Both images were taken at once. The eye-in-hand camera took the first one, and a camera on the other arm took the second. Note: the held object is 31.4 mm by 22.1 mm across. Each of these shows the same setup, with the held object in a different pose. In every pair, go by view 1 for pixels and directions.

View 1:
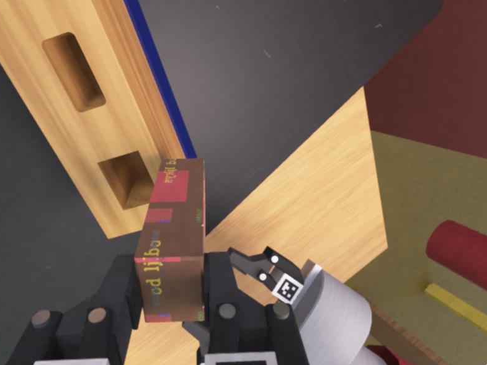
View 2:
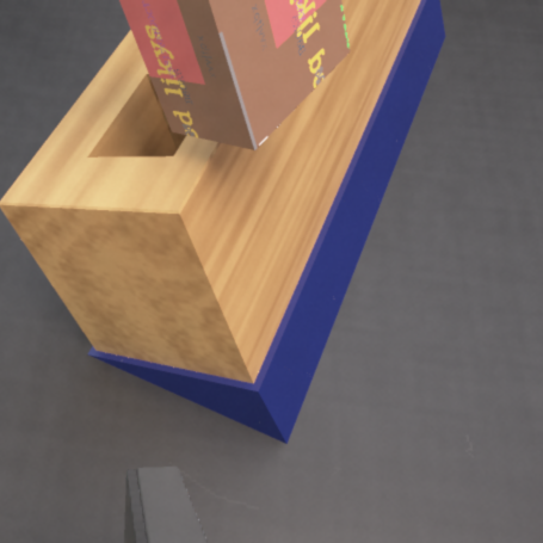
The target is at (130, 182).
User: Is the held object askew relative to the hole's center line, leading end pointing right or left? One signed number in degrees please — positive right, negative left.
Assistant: 0

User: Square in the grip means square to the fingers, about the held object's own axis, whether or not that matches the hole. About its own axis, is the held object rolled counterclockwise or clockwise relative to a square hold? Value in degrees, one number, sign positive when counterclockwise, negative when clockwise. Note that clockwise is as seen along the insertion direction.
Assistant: 0

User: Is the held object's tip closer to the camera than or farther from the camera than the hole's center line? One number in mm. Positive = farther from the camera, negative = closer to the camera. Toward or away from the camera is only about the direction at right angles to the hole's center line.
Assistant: -12.1

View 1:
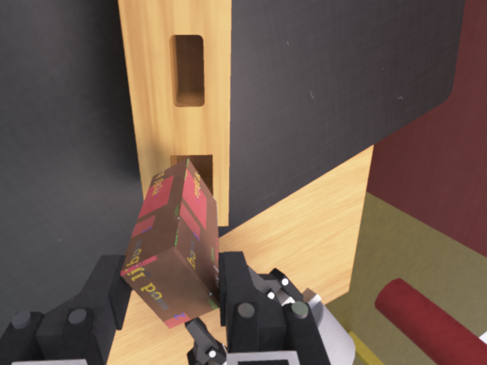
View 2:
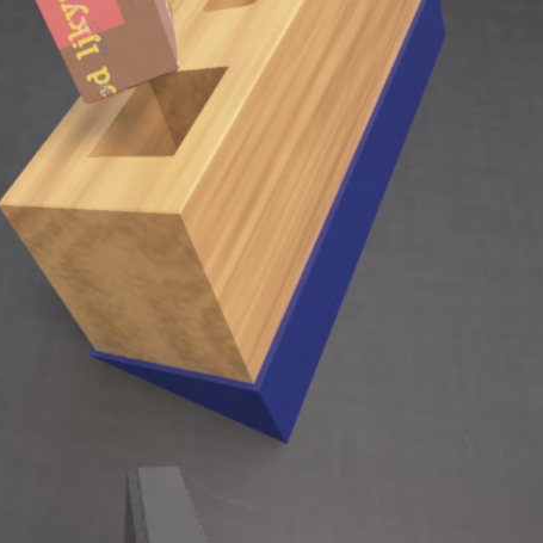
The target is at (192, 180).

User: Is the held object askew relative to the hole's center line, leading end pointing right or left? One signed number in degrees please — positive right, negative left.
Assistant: 1

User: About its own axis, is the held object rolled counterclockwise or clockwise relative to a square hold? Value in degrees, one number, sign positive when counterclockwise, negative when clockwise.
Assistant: 29

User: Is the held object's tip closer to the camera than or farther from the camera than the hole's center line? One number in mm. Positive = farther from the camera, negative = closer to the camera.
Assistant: -2.1

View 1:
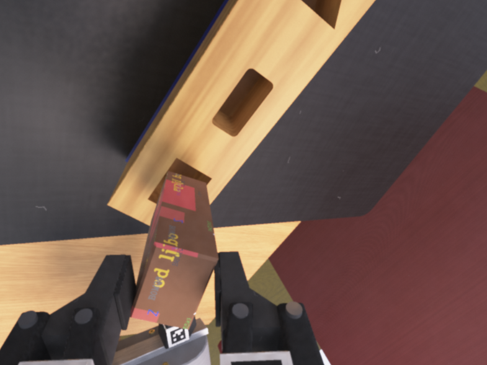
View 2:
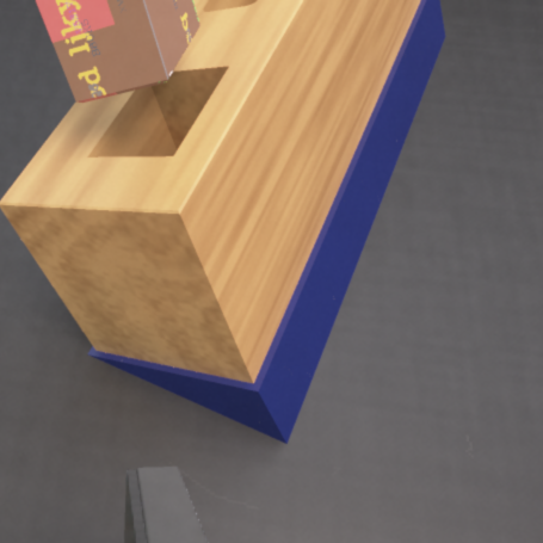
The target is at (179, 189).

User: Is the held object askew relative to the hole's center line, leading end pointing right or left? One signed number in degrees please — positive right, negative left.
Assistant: -2

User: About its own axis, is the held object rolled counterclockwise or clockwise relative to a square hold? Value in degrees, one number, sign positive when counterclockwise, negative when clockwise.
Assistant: -21

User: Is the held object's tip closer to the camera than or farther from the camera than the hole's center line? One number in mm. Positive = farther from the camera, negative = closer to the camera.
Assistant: 0.2
